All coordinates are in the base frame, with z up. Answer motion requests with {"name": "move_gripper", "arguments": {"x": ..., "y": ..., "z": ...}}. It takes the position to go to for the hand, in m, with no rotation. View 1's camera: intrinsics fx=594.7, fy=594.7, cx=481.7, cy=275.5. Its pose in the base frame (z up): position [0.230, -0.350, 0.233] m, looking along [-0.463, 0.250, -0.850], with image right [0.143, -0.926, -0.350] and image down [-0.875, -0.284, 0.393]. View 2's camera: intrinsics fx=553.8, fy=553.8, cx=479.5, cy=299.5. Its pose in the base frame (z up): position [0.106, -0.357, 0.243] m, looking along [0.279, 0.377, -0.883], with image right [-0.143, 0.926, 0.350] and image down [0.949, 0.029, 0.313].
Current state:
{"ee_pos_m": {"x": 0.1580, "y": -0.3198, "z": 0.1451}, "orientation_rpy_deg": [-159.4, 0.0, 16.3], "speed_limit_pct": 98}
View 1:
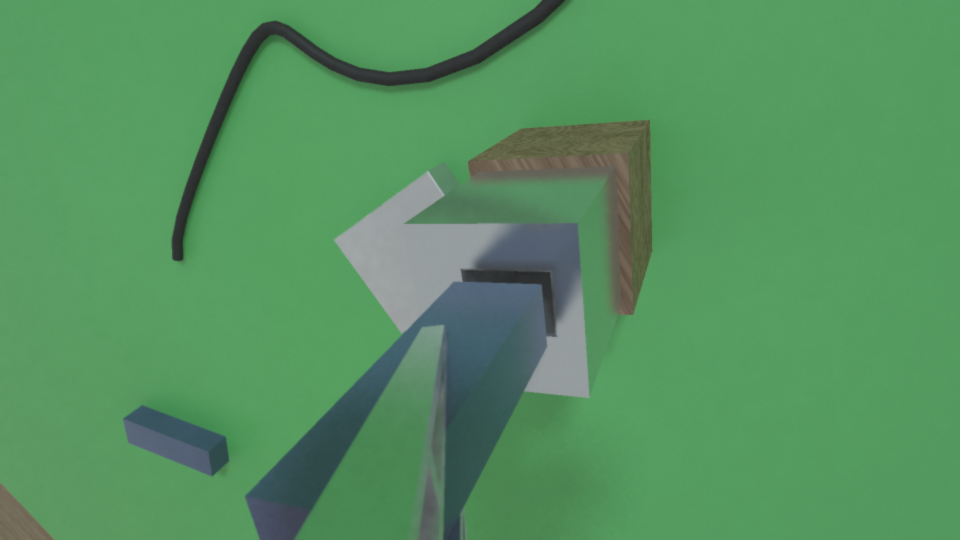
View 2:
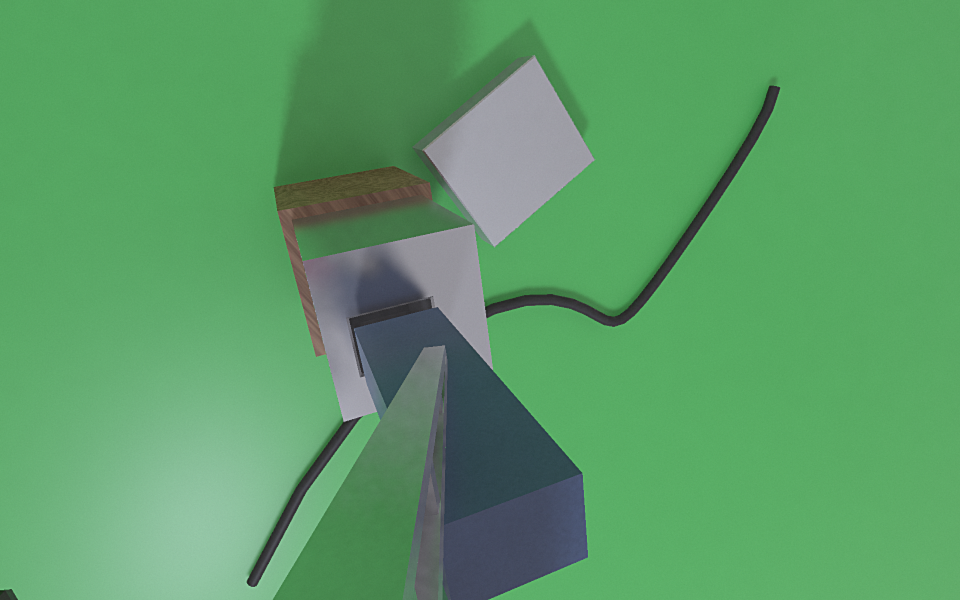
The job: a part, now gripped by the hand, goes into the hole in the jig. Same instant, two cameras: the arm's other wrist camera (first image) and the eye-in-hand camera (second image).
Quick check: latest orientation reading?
[-159.4, 0.0, 16.3]

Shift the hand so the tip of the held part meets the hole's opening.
{"name": "move_gripper", "arguments": {"x": 0.1580, "y": -0.3199, "z": 0.1390}}

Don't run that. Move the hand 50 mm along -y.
{"name": "move_gripper", "arguments": {"x": 0.1580, "y": -0.3698, "z": 0.1451}}
